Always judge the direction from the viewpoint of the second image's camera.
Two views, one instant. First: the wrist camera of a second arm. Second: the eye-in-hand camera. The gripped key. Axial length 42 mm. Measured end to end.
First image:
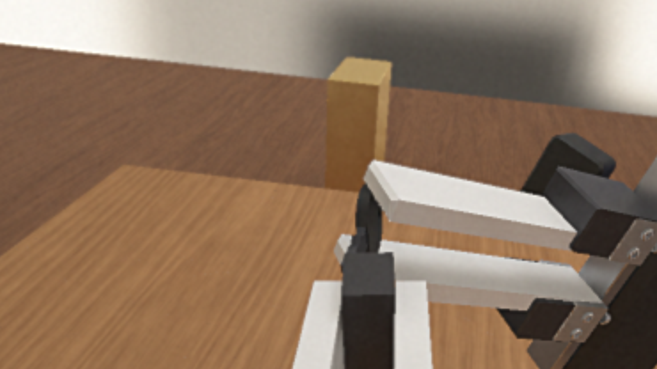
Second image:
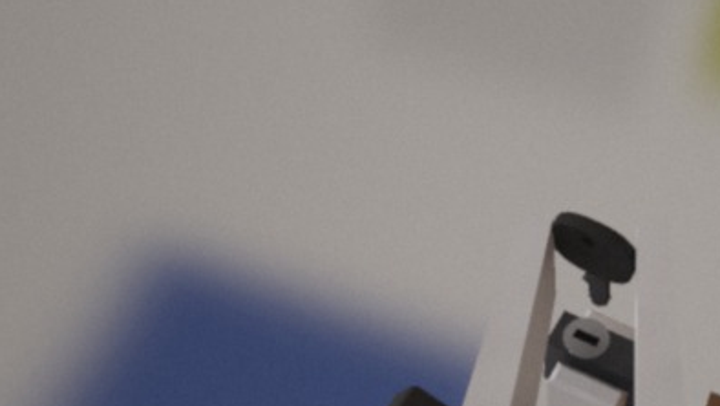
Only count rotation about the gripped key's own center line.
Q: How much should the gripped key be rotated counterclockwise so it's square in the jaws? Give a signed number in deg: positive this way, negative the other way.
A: 26
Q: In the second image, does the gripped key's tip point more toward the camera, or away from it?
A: Away
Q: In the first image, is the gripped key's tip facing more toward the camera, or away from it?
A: Toward
